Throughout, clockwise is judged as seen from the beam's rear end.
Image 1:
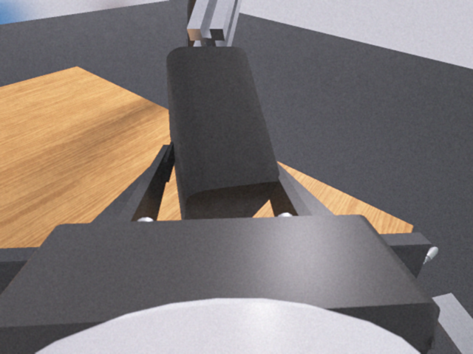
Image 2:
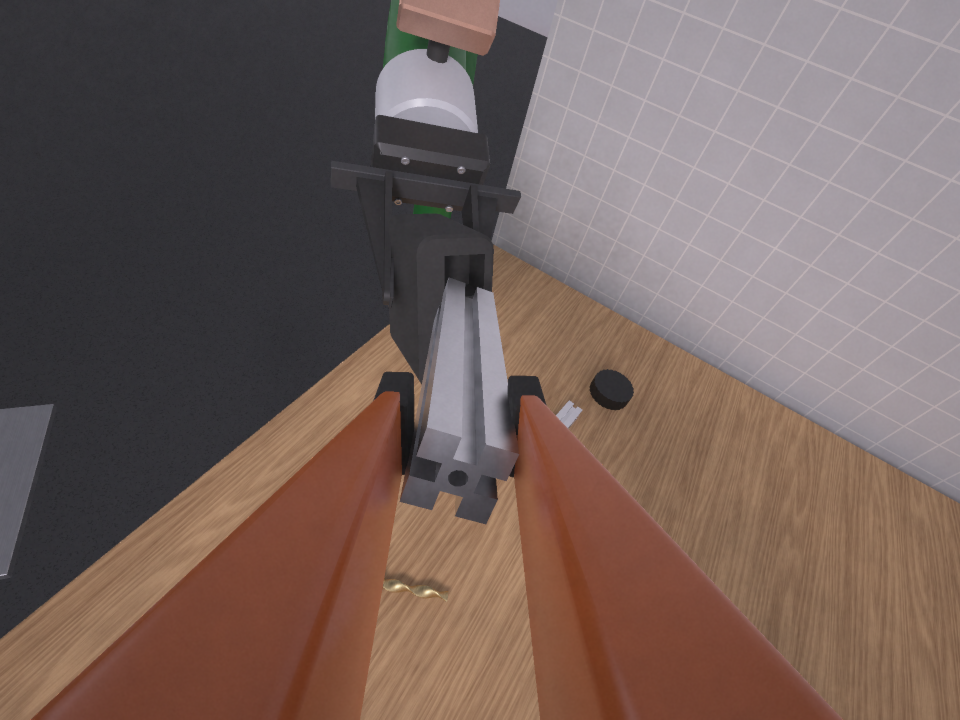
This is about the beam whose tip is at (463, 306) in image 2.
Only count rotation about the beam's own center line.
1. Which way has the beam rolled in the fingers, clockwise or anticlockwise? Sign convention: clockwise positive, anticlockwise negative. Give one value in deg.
17
